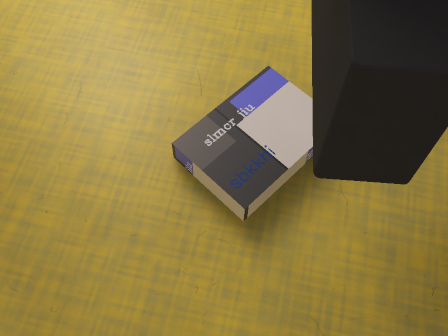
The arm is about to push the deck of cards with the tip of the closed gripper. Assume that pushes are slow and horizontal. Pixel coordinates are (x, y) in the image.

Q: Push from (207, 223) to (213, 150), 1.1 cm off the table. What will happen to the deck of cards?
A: It slides, and turns clockwise by about 25° (seen from above).
